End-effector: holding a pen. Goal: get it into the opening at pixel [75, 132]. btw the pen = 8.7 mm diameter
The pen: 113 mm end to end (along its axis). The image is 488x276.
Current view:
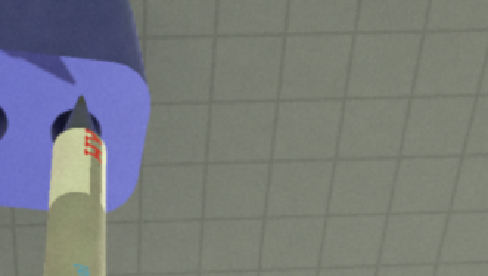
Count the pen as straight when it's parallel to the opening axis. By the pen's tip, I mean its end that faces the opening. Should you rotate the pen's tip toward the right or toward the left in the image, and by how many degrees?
Toward the left, 4.0°
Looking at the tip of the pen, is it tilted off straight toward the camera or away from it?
Toward
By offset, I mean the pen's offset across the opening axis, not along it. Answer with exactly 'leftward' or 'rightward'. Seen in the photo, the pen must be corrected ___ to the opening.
leftward
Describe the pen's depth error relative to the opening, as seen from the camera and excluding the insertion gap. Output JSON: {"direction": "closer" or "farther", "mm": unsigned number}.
{"direction": "closer", "mm": 8.1}
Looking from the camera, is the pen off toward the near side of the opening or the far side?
Near side
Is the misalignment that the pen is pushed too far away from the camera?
No
